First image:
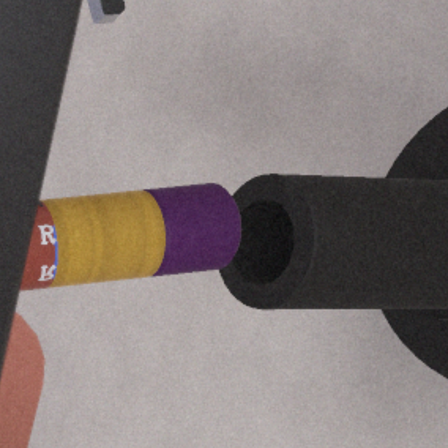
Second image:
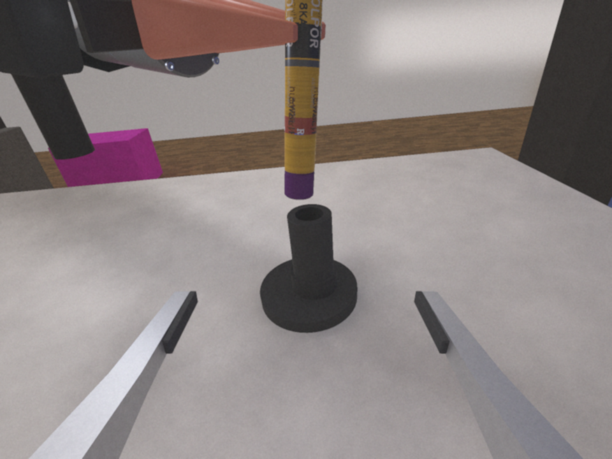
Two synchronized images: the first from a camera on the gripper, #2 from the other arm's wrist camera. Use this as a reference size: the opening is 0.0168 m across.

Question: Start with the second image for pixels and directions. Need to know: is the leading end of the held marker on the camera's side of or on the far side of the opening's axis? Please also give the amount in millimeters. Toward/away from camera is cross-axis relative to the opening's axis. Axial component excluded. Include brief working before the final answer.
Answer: The second image: leading end at (298, 195), opening at (309, 213)
The first image: leading end at (217, 226), opening at (260, 242)
Let g be the gap along the axis, d the offset away from the second image's camera, and s the offset to the right in the second image
s ≈ -5.0 mm
In the second image it looks 10.7 mm out along the axis: 0.88 g + 0.48 d + 0.01 s = 10.7
In the first image it looks -2.8 mm across the axis (down is positive): 0.96 d + 0.29 s = -2.8
Solving: g = 13.0 mm, d = -1.4 mm
Final answer: 1.4 mm to the camera's side
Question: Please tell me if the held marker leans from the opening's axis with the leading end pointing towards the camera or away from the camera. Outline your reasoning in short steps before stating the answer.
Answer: If it were straight, the held marker would be seen about 65° from end-on
It's seen about 70° from end-on
Its rear end leans 70 - 65 = 5° away from the camera, so its leading end points towards the camera
Final answer: Towards
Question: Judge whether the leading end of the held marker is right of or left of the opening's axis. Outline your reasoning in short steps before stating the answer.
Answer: Leading end at (298, 195), opening at (309, 213)
Gap along the axis ≈ 13.1 mm
Pushed straight in, it lands at (300, 215)
Its miss has a component of 8.5 px left
Scale that way ≈ 1.71 px/mm
Offset = 8.5 / 1.71 = 5.0 mm
Final answer: Left
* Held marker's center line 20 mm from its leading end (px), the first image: (114, 236)
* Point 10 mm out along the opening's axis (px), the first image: (215, 241)
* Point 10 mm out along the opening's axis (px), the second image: (307, 198)
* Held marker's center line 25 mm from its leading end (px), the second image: (300, 150)
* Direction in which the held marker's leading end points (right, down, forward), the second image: [-0.04, 0.90, 0.44]
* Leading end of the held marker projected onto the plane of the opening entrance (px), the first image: (278, 227)
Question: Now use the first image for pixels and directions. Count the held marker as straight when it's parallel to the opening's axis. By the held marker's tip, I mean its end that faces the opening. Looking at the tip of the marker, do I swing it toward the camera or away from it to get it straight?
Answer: Away
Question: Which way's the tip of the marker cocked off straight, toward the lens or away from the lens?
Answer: Toward
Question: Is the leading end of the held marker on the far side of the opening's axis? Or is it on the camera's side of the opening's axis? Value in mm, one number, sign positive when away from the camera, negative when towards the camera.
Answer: -4.3
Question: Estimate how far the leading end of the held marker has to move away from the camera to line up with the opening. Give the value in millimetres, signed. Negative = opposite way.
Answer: +4.3
